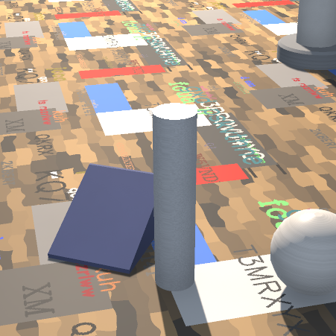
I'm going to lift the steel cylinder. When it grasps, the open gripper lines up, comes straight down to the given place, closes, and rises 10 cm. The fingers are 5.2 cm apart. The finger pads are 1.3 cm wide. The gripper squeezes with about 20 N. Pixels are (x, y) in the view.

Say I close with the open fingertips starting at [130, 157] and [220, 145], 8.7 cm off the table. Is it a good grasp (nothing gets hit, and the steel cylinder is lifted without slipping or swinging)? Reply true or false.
true
